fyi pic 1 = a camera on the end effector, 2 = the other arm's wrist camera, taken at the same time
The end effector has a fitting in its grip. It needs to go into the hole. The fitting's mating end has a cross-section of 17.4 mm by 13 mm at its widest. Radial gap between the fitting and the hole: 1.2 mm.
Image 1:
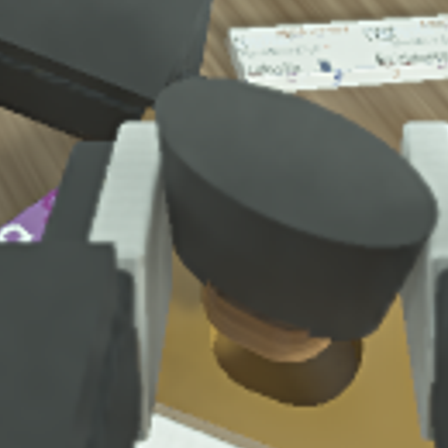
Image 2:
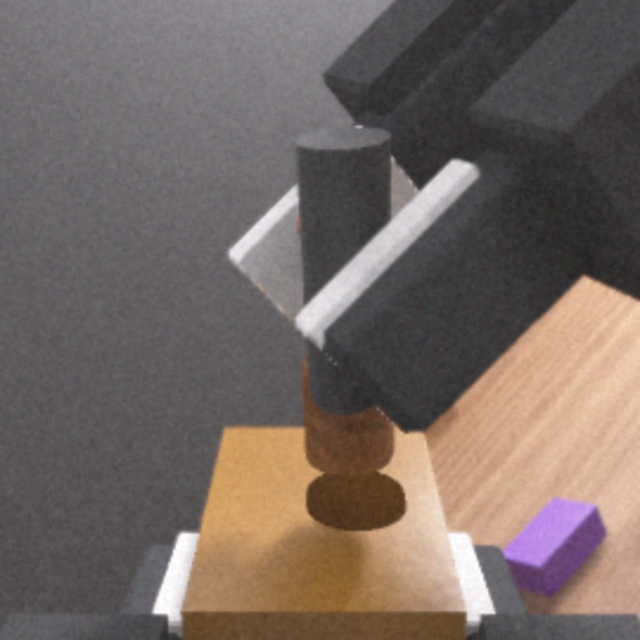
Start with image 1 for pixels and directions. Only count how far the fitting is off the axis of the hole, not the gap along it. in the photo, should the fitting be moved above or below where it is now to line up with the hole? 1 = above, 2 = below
2
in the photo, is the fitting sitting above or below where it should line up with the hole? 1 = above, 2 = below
1
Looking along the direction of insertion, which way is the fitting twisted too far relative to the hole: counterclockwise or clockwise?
clockwise
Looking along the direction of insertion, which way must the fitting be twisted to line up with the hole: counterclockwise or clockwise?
counterclockwise
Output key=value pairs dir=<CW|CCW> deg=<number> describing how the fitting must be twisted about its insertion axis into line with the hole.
dir=CCW deg=5
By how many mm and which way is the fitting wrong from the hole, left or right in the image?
2.3 mm left
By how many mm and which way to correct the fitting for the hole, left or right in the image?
2.3 mm right
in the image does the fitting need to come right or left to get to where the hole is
right
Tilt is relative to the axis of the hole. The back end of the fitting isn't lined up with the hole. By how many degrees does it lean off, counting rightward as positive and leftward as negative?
+2°
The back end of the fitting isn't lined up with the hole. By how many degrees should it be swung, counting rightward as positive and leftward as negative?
-2°
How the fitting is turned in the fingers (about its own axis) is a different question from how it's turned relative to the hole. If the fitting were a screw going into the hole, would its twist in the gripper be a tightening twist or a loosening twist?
It would be a tightening twist of 25 degrees.
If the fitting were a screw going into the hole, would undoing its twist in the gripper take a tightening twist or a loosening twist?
It would take a loosening twist of 25 degrees.
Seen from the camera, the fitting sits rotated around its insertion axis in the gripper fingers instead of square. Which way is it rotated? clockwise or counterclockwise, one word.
clockwise
